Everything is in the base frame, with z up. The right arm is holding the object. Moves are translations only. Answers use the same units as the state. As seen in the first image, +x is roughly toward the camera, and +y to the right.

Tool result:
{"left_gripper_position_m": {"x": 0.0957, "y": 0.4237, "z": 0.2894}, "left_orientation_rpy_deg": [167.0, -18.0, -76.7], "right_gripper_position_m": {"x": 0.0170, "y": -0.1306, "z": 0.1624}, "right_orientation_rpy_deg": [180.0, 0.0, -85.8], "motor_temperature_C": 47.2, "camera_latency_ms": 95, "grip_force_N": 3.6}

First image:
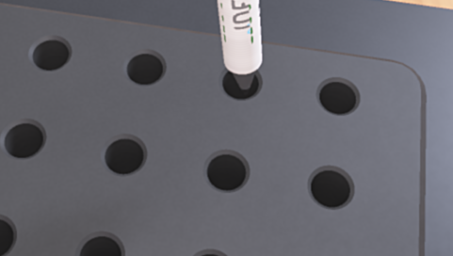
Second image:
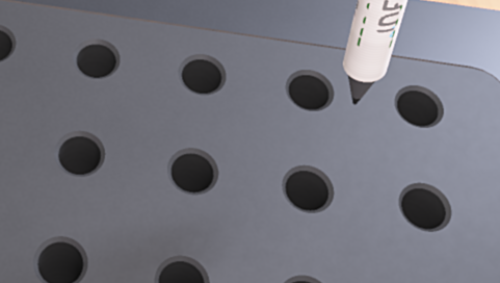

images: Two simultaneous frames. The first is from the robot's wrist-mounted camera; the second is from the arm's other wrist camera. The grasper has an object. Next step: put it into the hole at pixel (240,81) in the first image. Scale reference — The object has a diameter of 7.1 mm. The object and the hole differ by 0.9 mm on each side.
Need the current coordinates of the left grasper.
{"x": 0.0957, "y": 0.4237, "z": 0.2894}
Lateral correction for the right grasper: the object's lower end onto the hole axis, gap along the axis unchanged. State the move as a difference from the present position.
{"x": -0.0173, "y": -0.0002, "z": 0.0000}
